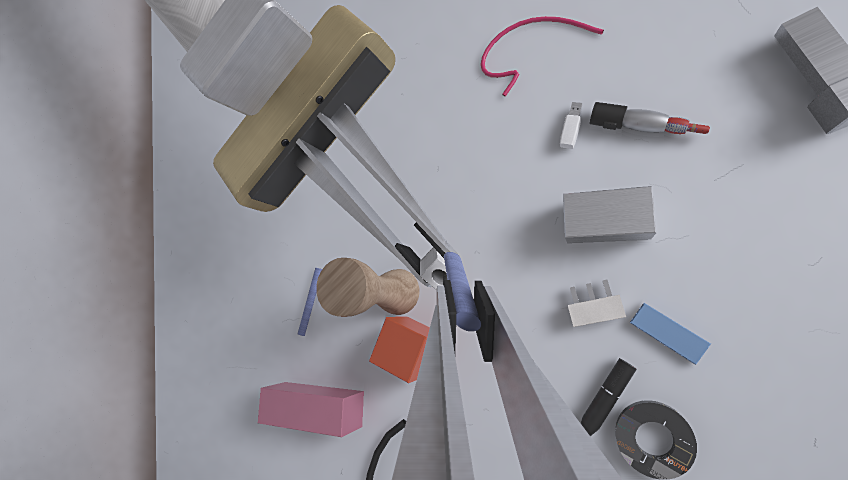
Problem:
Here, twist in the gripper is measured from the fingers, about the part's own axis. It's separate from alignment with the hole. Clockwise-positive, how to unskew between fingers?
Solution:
-24°

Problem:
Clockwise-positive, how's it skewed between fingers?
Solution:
+24°

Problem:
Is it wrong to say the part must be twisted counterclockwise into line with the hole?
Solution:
Yes

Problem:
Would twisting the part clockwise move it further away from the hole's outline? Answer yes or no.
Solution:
No

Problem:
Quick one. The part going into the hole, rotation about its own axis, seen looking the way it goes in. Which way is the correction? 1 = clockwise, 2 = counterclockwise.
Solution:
1

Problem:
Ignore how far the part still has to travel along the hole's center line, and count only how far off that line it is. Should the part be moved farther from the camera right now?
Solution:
Yes

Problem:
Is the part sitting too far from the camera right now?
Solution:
No

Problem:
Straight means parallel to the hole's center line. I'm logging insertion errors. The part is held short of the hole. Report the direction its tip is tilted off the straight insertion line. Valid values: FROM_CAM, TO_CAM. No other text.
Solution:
FROM_CAM

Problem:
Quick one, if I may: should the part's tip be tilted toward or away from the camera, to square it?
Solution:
Toward

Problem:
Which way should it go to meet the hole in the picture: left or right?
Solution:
Left
